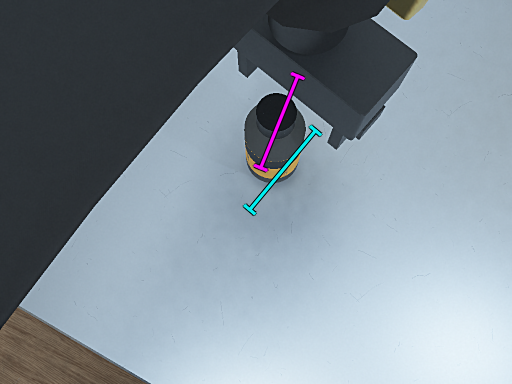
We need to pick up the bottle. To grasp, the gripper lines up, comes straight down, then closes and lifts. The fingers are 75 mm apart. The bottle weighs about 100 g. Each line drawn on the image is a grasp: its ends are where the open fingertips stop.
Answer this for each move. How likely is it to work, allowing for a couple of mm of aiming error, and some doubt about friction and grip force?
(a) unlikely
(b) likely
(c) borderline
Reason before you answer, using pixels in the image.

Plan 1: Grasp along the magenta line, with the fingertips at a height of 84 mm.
Open fingertips: [260, 167] and [297, 76]
Way in: clear.
The fingers overlap it by 21 mm from their tips.
Width at the pads: 30 mm
Once gripped, the pads press on it about 30° from head-on.
Weight: about 100 g
Center of mass: [273, 140], 2 mm horizontally from the middle of where it's gripped
The pads can hold that.
Answer: b
